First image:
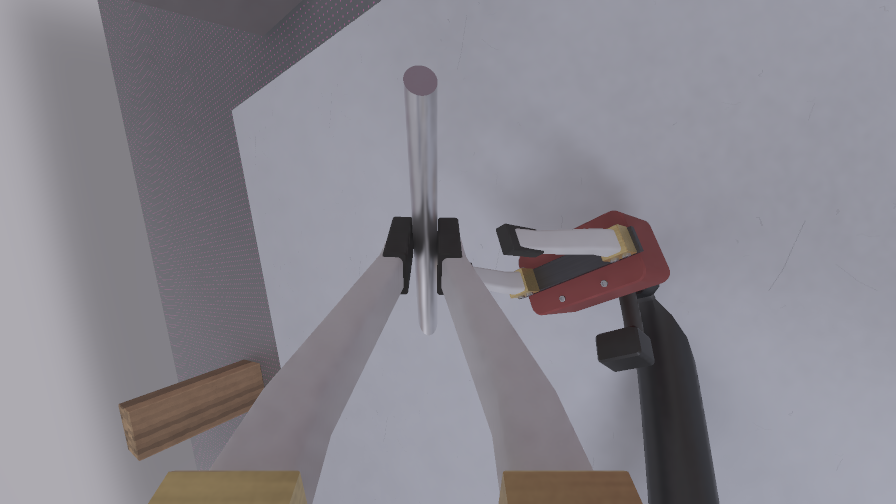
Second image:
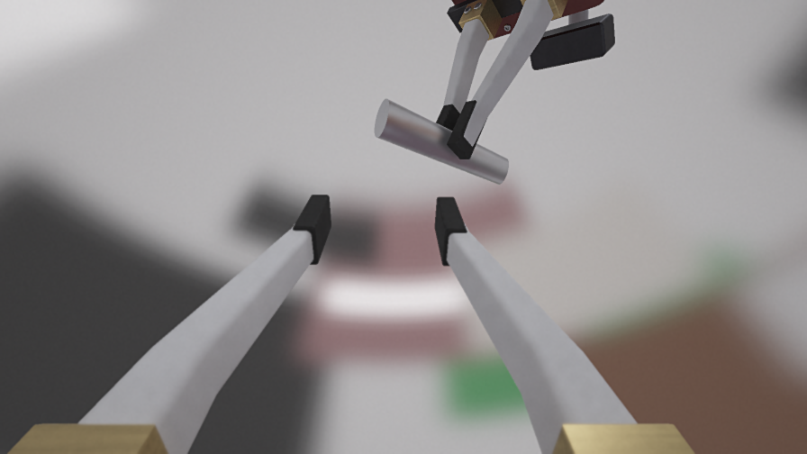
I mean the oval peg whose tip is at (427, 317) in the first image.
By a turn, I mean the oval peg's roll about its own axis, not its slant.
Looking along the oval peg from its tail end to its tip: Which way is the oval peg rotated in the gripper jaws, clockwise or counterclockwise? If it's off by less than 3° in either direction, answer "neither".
Counterclockwise
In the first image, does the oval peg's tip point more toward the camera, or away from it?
Away
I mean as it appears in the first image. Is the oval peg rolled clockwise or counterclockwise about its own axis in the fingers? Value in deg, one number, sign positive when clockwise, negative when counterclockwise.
-6
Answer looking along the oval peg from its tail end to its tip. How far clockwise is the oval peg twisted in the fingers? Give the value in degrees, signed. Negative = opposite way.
-6
